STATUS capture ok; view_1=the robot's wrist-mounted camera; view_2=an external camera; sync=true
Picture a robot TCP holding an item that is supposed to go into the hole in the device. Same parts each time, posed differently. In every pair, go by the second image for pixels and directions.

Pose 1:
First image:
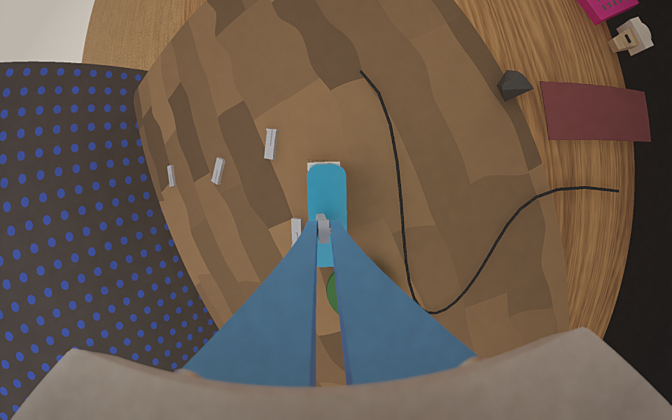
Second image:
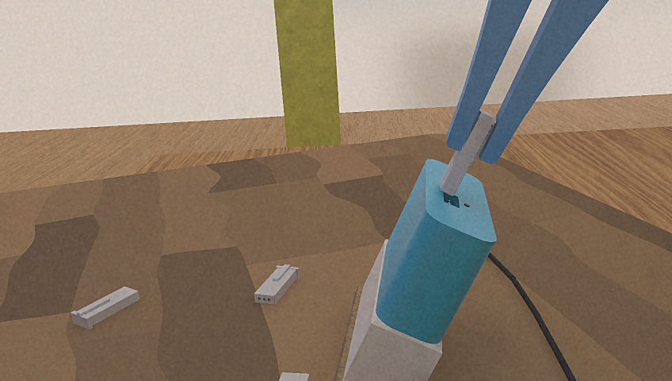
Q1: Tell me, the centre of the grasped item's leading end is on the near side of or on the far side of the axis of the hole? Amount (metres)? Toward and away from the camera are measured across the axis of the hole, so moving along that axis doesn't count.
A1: far side, 0.0050 m
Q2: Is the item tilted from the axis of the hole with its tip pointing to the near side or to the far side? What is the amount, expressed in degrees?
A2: near side, 5°

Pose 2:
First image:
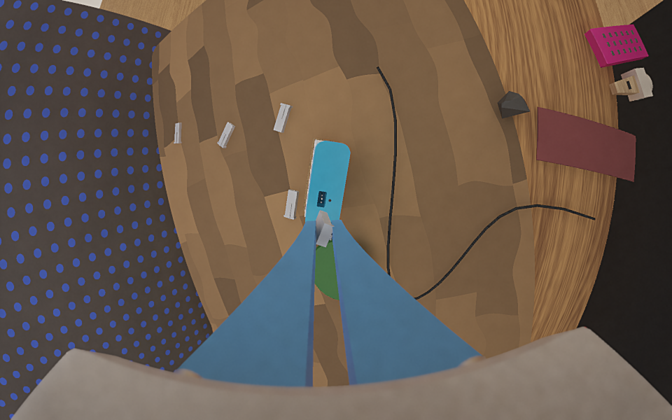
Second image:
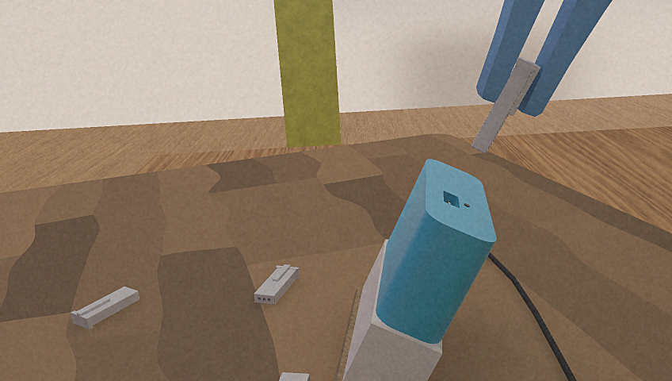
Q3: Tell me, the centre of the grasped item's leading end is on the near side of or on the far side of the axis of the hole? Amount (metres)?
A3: near side, 0.0078 m

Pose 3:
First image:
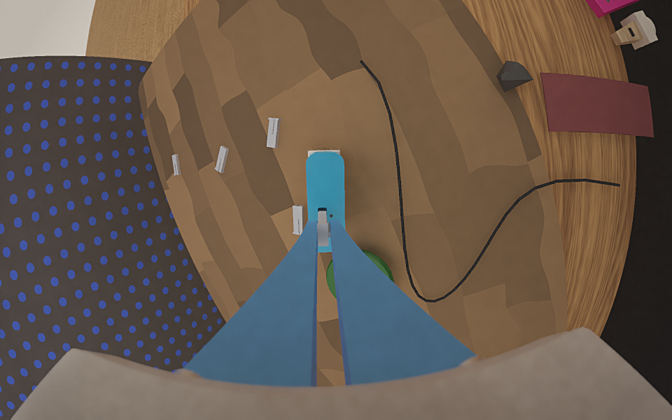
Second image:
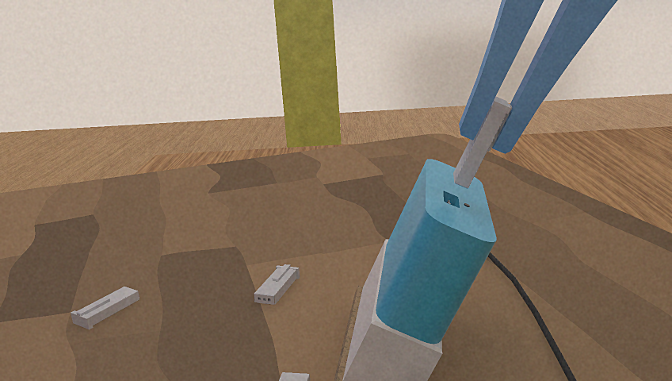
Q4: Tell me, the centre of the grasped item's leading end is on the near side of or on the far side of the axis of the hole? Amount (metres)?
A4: 0.0000 m
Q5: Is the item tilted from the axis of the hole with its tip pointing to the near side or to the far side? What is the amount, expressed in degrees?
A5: 0°
